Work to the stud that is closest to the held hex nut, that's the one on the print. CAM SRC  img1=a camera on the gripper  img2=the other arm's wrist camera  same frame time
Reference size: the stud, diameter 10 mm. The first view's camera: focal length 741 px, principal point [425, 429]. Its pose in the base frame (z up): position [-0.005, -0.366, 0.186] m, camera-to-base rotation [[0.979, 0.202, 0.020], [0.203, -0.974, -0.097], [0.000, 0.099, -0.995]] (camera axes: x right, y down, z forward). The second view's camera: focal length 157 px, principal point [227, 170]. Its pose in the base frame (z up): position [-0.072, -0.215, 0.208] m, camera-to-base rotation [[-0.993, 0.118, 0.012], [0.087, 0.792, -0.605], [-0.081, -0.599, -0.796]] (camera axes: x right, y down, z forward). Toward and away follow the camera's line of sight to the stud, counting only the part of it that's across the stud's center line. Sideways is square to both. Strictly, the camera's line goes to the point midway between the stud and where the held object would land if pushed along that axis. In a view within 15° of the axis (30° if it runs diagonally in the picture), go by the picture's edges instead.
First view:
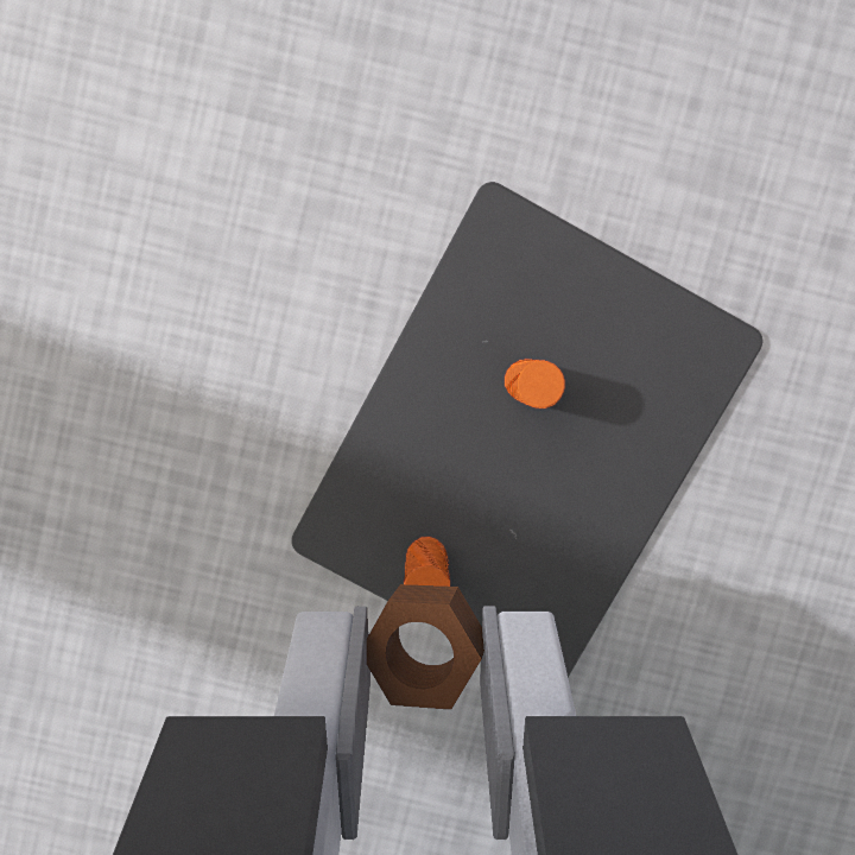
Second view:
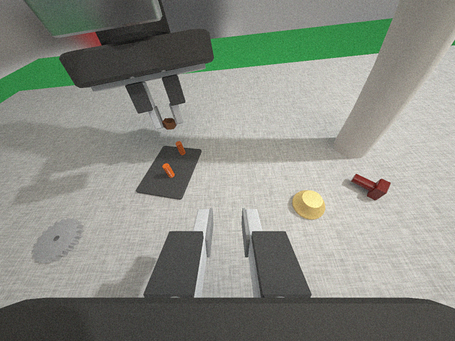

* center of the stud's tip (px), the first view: [427, 588]
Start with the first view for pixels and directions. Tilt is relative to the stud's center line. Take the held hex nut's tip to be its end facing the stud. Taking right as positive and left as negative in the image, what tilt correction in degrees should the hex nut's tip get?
-11.6°
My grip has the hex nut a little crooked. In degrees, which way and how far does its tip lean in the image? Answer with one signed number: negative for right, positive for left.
-11.6°
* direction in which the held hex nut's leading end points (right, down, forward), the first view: [0.20, -0.11, 0.97]
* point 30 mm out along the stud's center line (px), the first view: [427, 644]
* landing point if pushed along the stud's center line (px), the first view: [429, 569]
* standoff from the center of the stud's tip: 36.0 mm
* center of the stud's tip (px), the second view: [178, 142]
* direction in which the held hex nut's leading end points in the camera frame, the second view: [-0.11, 0.65, 0.75]
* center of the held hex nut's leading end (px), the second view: [170, 126]
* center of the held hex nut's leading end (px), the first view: [430, 634]
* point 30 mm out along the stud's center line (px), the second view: [171, 128]
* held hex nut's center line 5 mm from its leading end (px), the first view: [424, 646]
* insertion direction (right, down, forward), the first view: [0.00, -0.10, 1.00]
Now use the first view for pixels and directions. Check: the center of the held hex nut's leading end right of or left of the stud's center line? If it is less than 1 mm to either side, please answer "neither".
neither
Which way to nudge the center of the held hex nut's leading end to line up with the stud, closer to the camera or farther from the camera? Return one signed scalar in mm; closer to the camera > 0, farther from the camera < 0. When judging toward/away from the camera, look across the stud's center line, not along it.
-4.1
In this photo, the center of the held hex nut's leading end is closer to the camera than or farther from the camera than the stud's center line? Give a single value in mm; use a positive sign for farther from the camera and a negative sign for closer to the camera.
-4.1
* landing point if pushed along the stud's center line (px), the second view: [178, 144]
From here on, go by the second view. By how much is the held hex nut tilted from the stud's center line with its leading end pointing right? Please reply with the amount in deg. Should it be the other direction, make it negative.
-11.5
